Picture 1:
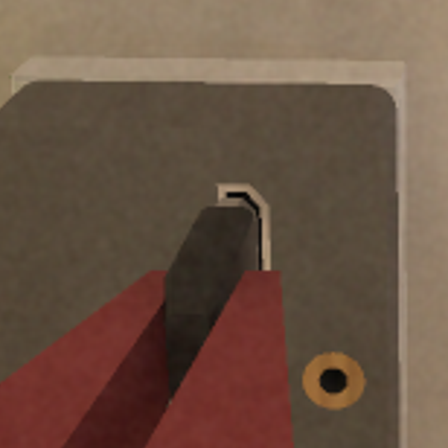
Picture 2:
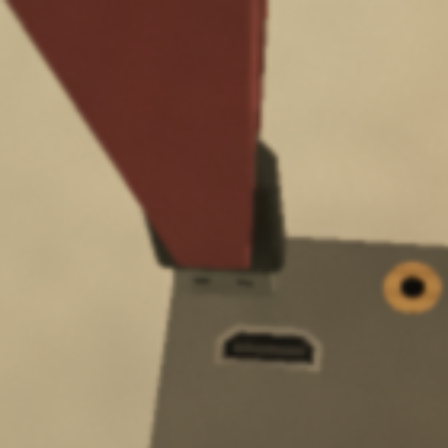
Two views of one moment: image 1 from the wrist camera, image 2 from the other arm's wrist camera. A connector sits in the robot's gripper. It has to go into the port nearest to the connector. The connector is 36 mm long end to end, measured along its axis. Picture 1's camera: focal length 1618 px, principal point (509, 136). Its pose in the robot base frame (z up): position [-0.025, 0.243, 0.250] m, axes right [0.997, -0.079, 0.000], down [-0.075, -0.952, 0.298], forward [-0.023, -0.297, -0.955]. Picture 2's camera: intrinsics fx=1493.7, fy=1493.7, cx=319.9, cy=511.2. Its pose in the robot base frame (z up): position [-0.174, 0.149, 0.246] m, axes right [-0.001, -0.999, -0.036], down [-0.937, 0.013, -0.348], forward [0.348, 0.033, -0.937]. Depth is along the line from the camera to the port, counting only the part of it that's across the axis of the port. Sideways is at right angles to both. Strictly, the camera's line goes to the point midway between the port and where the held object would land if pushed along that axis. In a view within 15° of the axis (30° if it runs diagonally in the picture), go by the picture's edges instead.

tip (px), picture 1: (241, 247)
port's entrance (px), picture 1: (244, 240)
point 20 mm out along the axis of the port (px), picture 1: (220, 296)
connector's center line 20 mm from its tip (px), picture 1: (214, 308)
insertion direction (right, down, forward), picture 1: [0.00, -0.30, 0.95]
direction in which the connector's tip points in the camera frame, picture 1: [0.00, -0.30, 0.95]
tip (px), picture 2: (227, 282)
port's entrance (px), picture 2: (268, 347)
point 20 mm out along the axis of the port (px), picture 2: (259, 284)
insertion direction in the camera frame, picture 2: [0.04, 0.35, 0.94]
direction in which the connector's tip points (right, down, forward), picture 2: [0.04, 0.35, 0.94]
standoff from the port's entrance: 16 mm
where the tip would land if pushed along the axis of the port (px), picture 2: (237, 332)
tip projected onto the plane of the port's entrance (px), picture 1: (259, 205)
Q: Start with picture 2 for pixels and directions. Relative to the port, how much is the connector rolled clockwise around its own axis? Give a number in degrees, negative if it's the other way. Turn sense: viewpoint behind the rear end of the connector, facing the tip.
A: -1
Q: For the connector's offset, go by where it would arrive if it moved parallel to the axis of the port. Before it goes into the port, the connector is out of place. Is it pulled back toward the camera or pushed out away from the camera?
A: Pushed out
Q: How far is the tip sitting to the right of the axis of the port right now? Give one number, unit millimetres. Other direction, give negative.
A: -4
